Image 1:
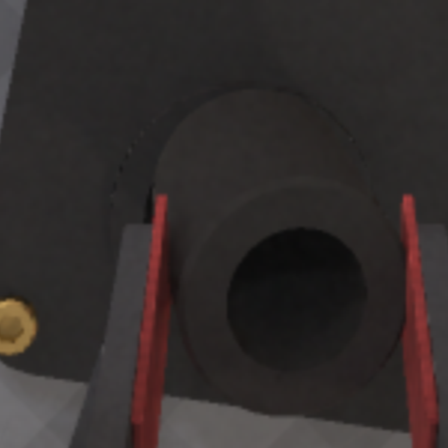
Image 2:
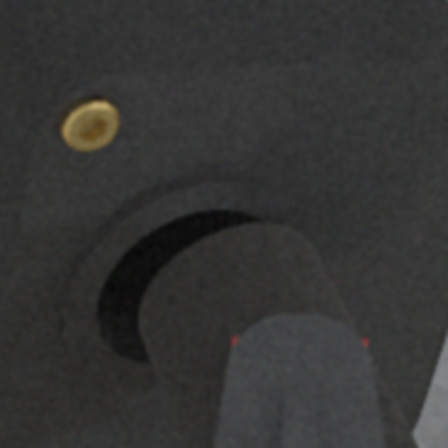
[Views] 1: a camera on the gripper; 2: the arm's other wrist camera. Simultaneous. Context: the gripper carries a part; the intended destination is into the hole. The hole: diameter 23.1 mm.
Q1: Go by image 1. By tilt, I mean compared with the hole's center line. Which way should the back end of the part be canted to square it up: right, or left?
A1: It should be canted left.

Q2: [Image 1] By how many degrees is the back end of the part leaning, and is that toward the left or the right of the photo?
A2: 5.0°, toward the right.

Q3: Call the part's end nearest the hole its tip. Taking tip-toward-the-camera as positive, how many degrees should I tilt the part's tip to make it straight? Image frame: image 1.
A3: -2.5 degrees

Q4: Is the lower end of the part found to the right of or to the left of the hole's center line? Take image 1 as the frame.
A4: right

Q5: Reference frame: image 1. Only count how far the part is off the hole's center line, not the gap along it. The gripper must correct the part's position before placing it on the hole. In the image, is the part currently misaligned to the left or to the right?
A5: To the right

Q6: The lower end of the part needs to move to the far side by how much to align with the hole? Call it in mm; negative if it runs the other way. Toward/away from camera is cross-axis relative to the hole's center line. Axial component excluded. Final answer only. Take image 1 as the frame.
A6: 4

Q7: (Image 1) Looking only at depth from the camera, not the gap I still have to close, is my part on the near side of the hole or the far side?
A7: It's on the near side.
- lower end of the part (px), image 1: [251, 188]
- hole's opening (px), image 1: [244, 220]
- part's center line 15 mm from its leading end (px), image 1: [273, 242]
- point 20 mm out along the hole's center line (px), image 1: [255, 293]
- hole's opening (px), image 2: [191, 288]
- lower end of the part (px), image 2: [230, 293]
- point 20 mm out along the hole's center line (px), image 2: [256, 418]
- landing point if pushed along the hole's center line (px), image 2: [224, 283]
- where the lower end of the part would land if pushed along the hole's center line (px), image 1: [250, 182]
